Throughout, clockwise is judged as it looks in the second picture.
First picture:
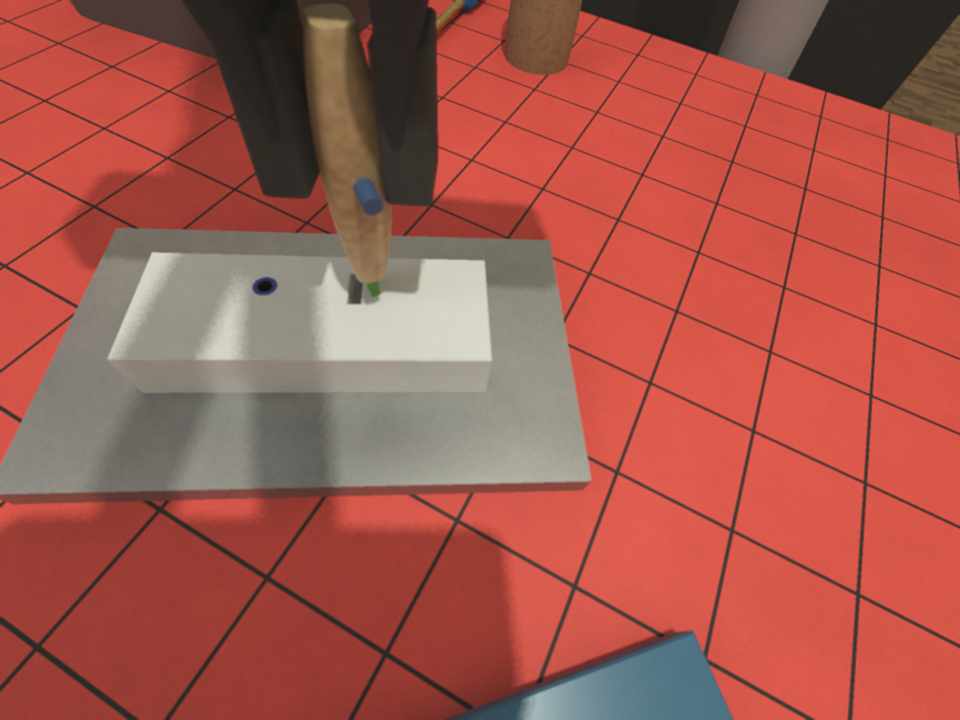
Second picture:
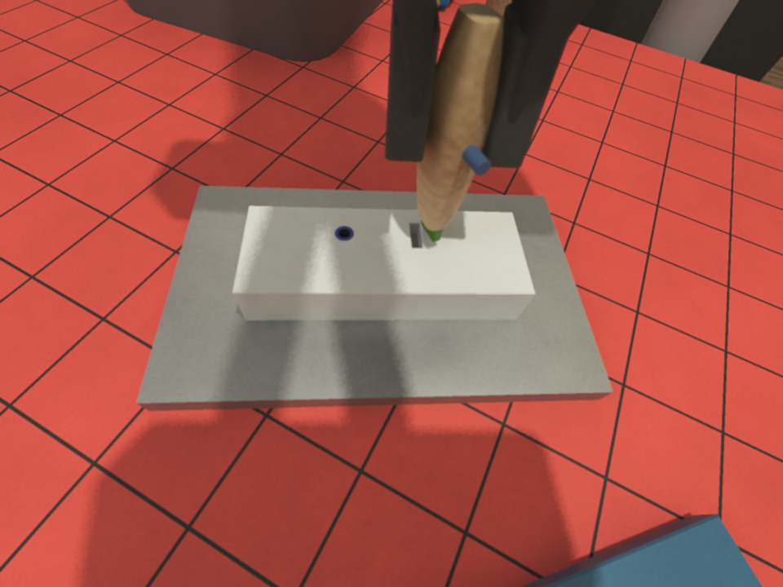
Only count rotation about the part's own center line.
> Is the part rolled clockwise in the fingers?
no
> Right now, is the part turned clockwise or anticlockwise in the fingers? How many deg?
anticlockwise, 25.6 degrees
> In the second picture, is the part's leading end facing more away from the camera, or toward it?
away
